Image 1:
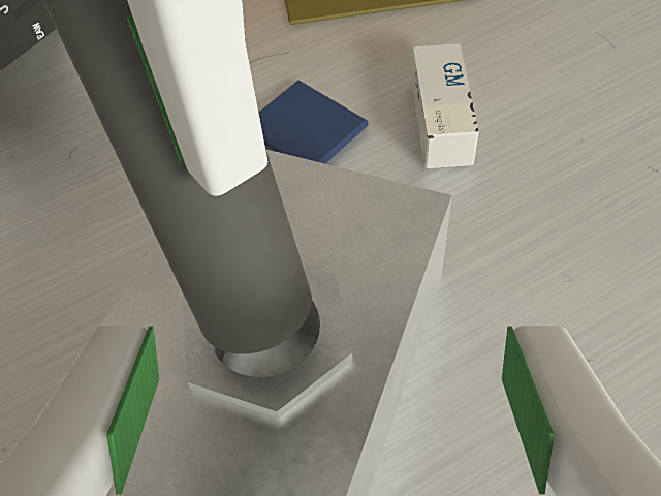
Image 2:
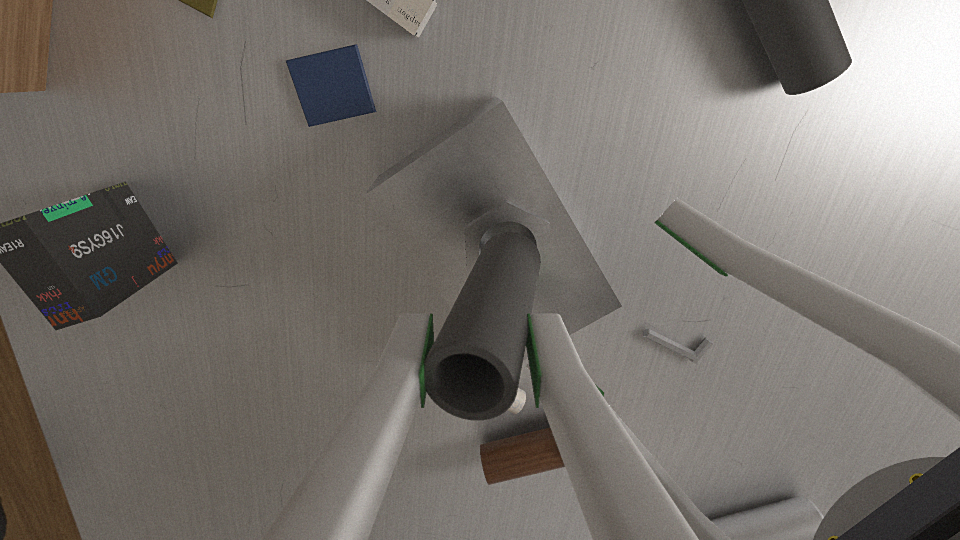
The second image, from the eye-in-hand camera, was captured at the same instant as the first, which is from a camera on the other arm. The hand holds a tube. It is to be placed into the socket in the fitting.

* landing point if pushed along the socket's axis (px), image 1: (260, 329)
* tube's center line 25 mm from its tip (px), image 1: (221, 221)

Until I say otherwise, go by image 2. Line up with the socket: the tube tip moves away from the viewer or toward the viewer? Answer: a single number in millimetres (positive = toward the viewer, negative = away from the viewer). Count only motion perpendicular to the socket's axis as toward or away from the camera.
1

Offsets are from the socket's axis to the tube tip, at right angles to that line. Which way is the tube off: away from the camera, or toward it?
away
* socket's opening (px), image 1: (264, 326)
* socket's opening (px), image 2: (507, 249)
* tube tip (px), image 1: (255, 307)
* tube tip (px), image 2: (510, 260)
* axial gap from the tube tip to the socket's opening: 9 mm
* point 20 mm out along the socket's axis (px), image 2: (513, 268)
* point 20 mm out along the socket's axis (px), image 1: (253, 276)

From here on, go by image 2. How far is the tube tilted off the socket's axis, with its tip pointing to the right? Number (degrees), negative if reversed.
13

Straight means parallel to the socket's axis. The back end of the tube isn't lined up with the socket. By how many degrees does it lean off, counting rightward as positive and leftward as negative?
-13°
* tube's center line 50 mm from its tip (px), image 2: (488, 324)
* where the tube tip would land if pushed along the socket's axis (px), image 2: (508, 252)

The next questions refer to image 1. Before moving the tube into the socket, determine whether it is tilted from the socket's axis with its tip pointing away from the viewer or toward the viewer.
toward
